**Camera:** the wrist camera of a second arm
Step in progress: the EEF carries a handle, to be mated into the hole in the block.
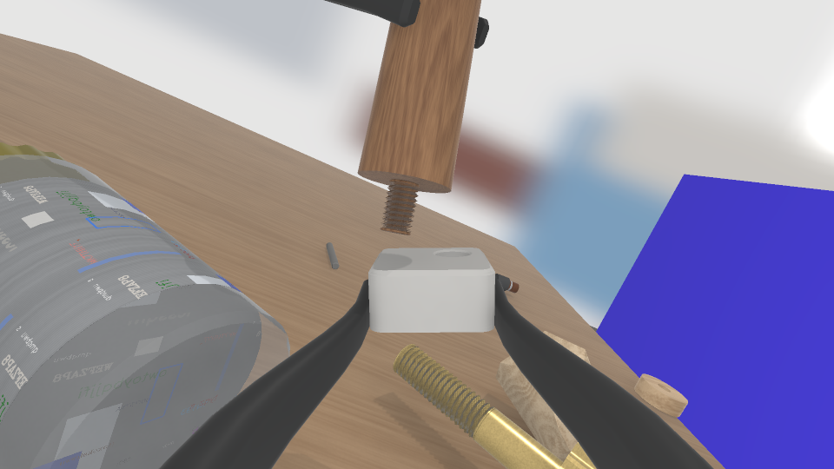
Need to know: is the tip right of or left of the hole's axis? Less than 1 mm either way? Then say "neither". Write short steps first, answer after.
Tip at (395, 232), hole at (452, 253)
Gap along the axis ≈ 8.4 mm
Pushed straight in, it lands at (395, 259)
Its miss has a component of 56.8 px left
Scale that way ≈ 3.13 px/mm
Offset = 56.8 / 3.13 = 18.1 mm
So: Left
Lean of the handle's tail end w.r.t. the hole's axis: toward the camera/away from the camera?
Away
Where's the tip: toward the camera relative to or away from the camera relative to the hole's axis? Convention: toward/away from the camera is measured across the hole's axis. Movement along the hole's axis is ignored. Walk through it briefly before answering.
Tip at (395, 232), hole at (452, 253)
Gap along the axis ≈ 8.4 mm
Pushed straight in, it lands at (395, 259)
Its miss has a component of 5.8 px toward the camera
Scale that way ≈ 0.63 px/mm
Offset = 5.8 / 0.63 = 9.2 mm
So: Toward
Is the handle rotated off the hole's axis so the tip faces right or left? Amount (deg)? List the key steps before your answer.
Tip at (395, 232)
50 mm back along its center line: (424, 74)
If it were straight, that would be at (391, 61)
The difference has a component of 32.2 px right
At about 3.34 px/mm, that's 32.2 / 3.34 = 9.6 mm
Its tail end leans asin(9.6 / 50) = 11° that way, so its tip points left
So: Left, 11°
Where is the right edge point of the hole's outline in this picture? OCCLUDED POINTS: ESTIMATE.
(470, 252)
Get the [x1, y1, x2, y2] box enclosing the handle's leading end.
[379, 229, 410, 235]
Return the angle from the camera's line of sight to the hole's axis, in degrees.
79°
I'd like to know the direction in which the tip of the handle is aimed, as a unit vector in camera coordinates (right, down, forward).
[-0.18, 0.98, -0.04]
